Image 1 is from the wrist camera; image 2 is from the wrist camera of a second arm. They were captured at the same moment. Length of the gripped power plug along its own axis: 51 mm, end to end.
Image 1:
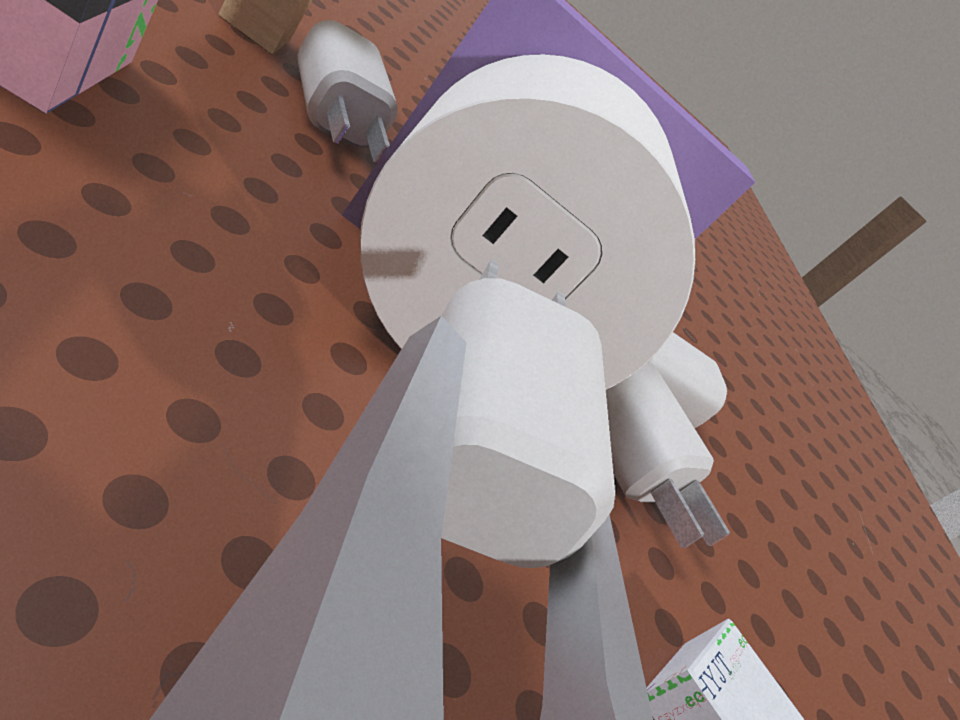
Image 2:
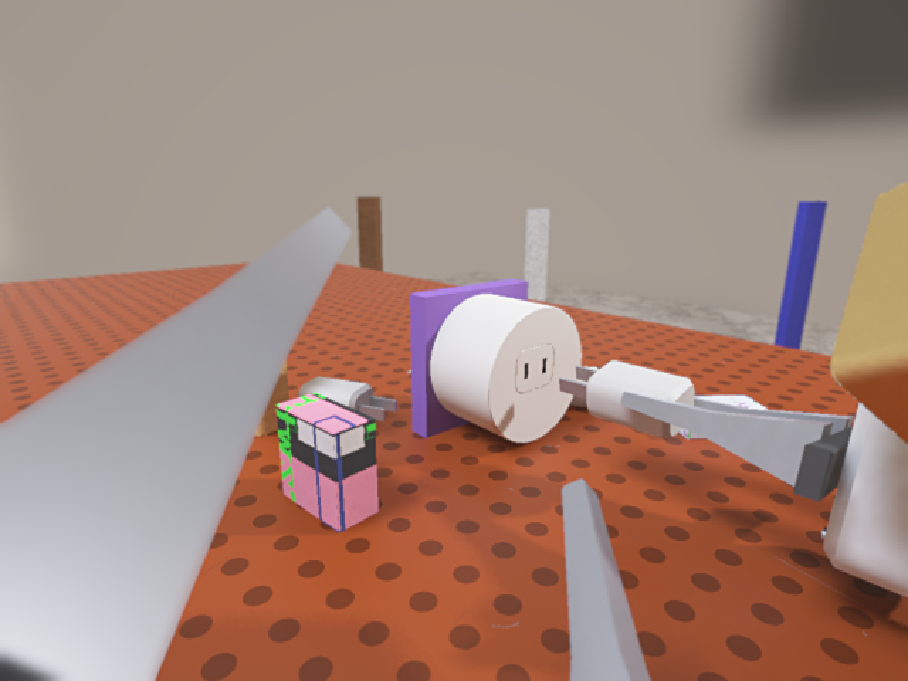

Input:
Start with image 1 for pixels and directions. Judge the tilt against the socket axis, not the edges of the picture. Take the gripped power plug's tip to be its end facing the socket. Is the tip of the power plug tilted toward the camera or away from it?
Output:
toward
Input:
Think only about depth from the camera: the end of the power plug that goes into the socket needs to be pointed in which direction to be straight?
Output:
Away from the camera
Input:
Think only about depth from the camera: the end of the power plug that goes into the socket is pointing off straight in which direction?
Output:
Toward the camera
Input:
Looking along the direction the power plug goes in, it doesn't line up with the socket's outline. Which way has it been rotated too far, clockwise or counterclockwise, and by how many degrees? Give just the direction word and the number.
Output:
counterclockwise 11
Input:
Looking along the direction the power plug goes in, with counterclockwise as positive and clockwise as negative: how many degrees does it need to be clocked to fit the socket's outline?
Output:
-11°
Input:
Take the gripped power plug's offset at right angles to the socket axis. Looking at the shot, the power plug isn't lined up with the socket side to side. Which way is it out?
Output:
Right
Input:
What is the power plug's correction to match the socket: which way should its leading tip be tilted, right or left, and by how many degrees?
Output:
Right, 3 degrees
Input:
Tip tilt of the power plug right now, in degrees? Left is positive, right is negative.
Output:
+3°
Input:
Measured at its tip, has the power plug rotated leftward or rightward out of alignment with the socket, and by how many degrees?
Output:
Leftward, 3°
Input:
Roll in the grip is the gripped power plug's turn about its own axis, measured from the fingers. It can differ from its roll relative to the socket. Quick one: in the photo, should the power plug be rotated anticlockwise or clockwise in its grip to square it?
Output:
It should be rotated clockwise in its grip.
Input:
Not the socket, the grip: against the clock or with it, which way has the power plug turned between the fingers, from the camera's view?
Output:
against
